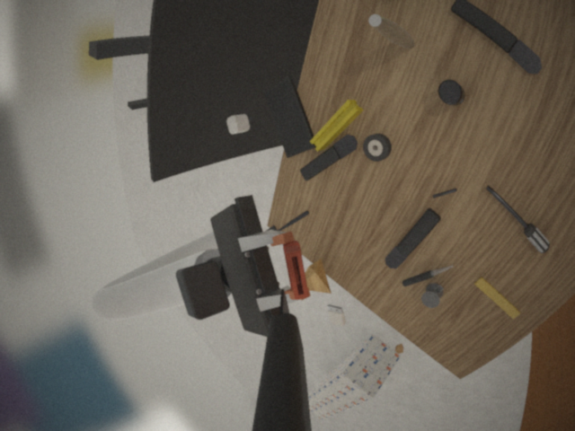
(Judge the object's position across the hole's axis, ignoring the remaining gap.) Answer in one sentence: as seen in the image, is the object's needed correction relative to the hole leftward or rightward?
Its needed correction is rightward.
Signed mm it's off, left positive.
9.7 mm
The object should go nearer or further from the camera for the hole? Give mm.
Nearer, 8.9 mm.
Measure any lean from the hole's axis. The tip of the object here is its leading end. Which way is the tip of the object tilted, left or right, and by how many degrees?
Right, 2 degrees
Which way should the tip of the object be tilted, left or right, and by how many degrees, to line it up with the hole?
Left, 2 degrees
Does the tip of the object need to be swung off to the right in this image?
No.
